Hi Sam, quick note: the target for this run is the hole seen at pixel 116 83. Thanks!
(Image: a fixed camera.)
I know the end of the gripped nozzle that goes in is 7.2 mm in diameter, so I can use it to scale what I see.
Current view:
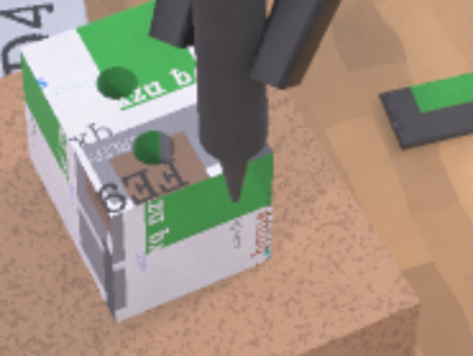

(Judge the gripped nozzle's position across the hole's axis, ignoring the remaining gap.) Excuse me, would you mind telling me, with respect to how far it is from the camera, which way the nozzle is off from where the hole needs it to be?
Too near the camera
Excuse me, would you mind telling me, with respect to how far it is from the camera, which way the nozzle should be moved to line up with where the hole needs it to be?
Farther from the camera
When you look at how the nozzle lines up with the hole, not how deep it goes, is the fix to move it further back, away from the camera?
Yes
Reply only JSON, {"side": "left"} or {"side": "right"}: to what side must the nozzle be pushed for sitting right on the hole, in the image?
{"side": "left"}
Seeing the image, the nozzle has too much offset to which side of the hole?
The right
